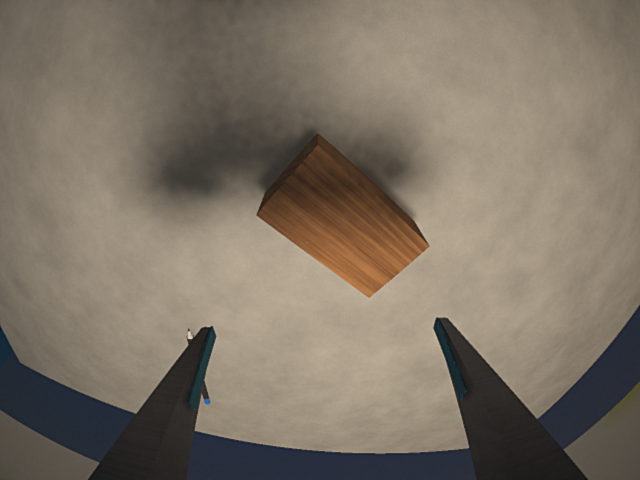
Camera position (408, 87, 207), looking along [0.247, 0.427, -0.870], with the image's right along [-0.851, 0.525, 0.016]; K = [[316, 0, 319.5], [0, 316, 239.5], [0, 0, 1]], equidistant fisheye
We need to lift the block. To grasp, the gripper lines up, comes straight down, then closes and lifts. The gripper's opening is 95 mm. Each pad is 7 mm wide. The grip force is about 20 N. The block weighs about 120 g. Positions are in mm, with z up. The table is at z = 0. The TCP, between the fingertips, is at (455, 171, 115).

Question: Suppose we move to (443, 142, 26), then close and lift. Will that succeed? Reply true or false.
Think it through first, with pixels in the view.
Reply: Open fingertips: (237, 190) and (390, 184)
Their height above the table: 26 mm
Way in: clear.
The fingers overlap it by 11 mm from their tips.
They meet a corner or a slope.
That's too steep for friction to hold.
Answer: false

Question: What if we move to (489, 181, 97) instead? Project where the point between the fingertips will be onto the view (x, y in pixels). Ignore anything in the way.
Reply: (277, 341)

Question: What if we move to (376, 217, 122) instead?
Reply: (521, 323)

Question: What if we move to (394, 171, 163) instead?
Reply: (515, 360)

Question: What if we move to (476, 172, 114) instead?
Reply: (284, 347)

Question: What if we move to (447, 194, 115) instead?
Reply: (365, 352)

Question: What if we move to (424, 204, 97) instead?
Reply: (410, 318)

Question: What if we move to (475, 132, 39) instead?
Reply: (256, 207)

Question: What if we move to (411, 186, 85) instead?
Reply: (414, 268)
